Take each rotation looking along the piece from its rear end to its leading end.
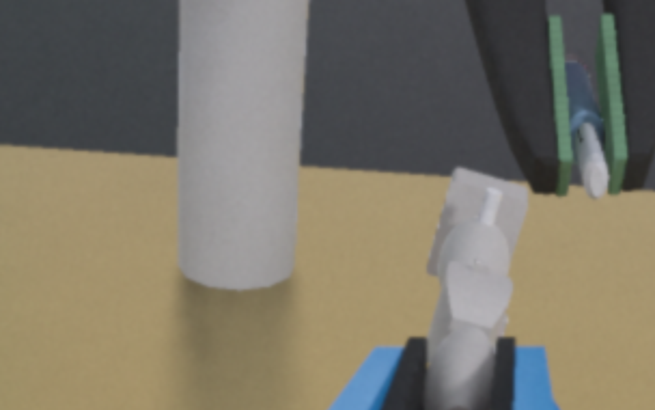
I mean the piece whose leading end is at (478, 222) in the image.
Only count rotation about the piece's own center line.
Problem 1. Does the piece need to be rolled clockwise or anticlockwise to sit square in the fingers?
anticlockwise
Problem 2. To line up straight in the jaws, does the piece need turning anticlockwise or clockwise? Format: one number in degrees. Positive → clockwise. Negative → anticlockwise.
-17
